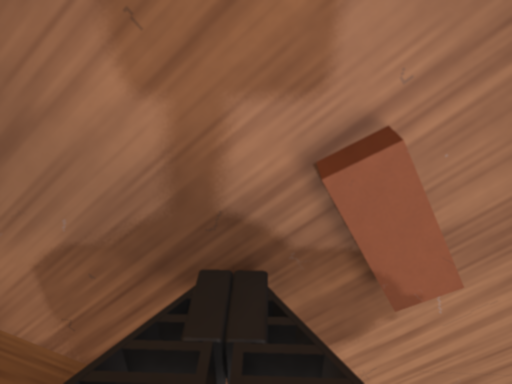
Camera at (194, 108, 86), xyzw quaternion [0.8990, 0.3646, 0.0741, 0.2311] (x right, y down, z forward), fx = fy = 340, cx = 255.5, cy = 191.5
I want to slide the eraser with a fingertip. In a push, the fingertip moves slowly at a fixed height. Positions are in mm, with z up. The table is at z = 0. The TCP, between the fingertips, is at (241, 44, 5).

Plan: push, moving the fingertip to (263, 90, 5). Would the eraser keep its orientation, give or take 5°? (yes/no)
no
